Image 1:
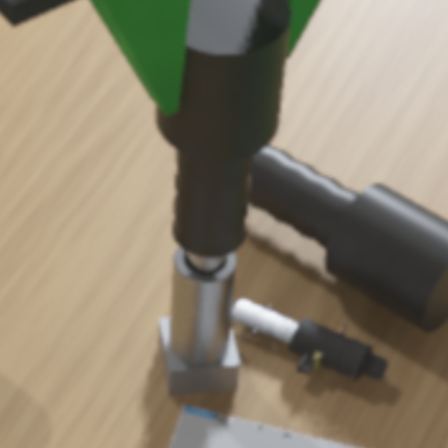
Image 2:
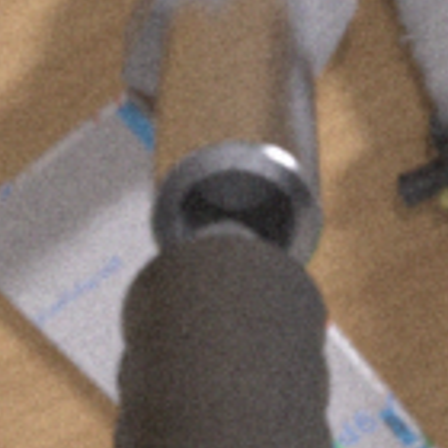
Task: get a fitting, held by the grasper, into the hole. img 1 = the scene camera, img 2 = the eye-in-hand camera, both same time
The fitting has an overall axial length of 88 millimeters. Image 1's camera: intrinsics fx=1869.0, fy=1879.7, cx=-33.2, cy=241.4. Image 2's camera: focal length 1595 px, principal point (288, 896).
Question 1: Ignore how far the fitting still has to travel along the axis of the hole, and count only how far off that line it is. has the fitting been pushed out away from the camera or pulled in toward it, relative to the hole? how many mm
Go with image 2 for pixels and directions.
pushed out away from the camera, 2 mm
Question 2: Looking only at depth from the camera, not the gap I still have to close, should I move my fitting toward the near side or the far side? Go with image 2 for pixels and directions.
Toward the near side.
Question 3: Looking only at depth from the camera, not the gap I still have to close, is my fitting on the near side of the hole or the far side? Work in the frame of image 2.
It's on the far side.
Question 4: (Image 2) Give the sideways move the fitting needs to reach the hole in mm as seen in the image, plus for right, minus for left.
+1 mm
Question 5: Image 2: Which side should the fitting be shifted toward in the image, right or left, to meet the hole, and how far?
Right, 1 mm
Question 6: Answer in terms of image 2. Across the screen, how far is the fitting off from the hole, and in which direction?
1 mm to the left
